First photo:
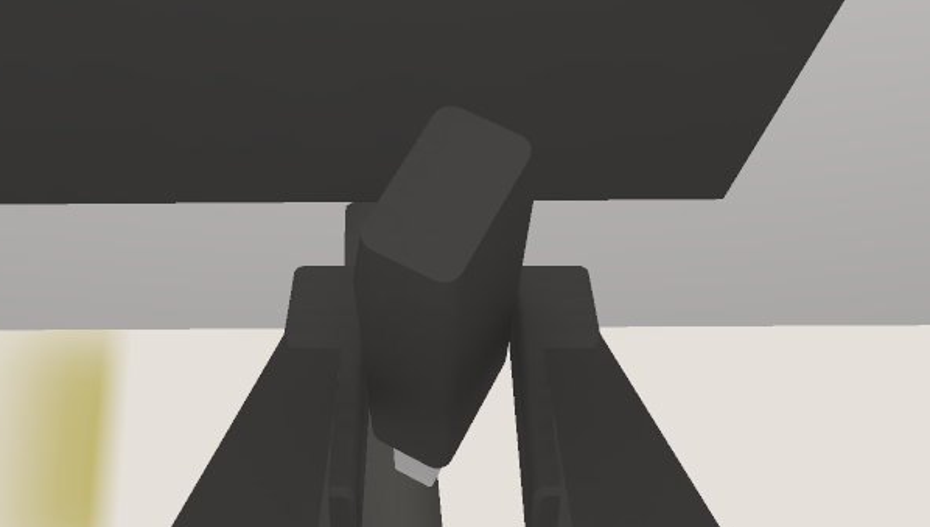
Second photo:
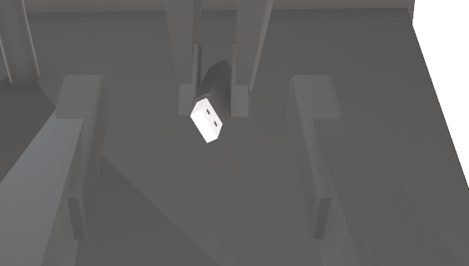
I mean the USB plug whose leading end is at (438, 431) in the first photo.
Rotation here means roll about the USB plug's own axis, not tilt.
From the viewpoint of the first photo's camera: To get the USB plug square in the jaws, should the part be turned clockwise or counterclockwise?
counterclockwise
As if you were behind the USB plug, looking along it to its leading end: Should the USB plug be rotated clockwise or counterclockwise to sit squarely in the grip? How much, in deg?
28.3 degrees counterclockwise
